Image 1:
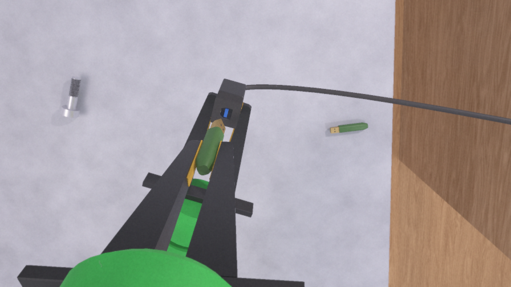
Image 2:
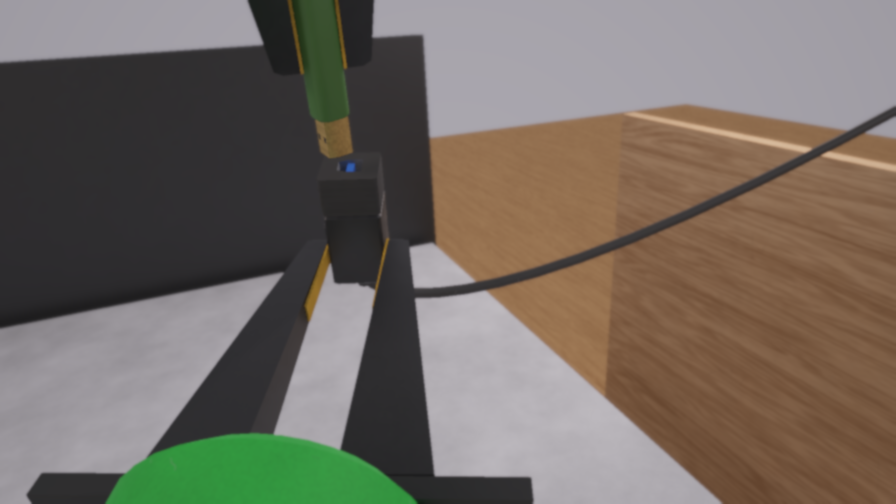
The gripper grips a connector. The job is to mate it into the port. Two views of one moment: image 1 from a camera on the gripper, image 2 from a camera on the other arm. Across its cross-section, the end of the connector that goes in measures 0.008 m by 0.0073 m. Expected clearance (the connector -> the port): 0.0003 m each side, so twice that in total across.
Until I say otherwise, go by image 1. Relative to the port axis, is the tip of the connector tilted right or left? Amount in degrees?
0°
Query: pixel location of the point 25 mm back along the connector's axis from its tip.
[212, 143]
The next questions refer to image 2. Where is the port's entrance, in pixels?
[350, 165]
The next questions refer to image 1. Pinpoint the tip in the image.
[218, 124]
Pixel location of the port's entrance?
[225, 113]
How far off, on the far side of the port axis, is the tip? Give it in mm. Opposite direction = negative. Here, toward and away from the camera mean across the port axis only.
6.1
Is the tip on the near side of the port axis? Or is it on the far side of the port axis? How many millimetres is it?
6.1 mm to the far side
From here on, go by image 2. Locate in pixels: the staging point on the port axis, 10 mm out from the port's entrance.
[346, 136]
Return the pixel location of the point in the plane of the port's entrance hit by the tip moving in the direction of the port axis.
[339, 174]
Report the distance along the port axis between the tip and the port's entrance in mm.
7.6 mm
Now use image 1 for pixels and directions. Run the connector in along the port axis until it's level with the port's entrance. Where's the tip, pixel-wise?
[220, 119]
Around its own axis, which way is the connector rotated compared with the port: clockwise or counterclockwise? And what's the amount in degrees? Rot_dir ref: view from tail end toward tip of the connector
36° counterclockwise
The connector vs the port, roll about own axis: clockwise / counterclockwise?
Counterclockwise
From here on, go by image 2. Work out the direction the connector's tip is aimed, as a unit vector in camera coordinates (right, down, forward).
[0.02, 0.81, 0.59]
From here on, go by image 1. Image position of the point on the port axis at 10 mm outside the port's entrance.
[223, 119]
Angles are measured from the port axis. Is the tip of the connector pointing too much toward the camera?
Yes
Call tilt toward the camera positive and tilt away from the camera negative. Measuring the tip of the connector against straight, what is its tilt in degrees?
+2°
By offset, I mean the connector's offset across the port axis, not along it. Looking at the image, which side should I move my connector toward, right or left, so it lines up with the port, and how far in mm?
Right, 2.4 mm
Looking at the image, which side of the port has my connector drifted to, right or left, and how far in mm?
Left, 2.4 mm
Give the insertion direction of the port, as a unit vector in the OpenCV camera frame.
[0.05, -0.49, 0.87]
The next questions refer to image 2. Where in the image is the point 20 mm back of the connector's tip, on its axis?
[326, 88]
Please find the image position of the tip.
[335, 152]
